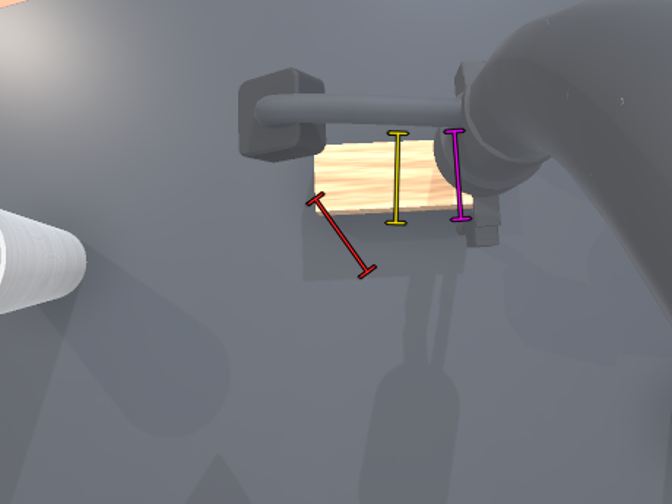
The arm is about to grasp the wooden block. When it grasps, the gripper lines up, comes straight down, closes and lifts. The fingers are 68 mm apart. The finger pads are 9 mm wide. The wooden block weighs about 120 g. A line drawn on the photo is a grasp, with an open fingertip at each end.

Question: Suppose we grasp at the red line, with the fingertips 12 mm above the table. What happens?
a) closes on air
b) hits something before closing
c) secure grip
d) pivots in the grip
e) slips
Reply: b
